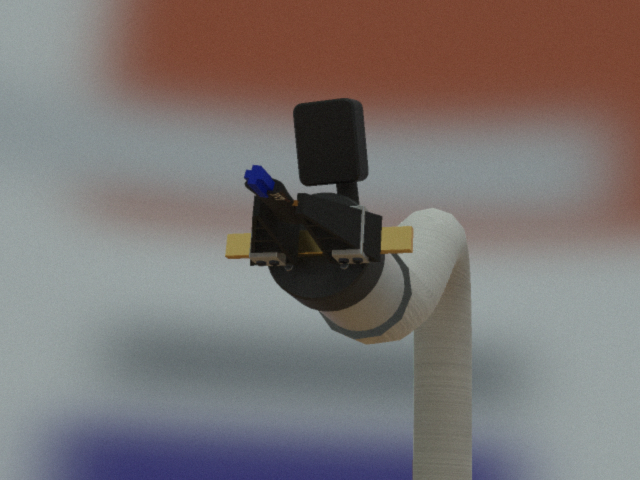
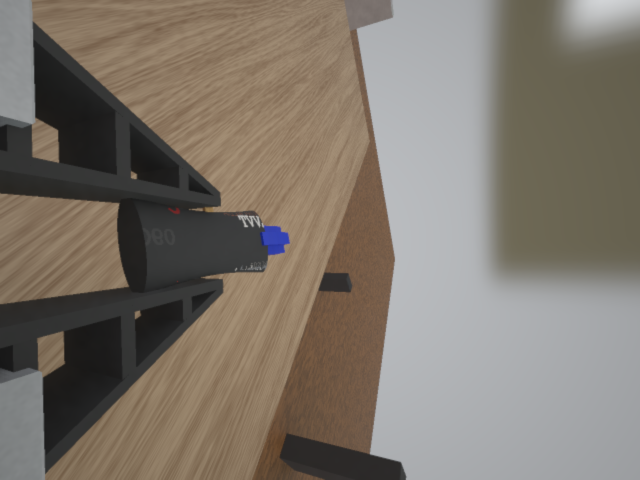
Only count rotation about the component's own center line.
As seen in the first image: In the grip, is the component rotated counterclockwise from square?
No

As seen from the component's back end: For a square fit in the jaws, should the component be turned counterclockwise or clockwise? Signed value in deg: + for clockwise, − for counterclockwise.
10

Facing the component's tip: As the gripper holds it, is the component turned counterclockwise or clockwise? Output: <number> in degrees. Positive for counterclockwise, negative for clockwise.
-10
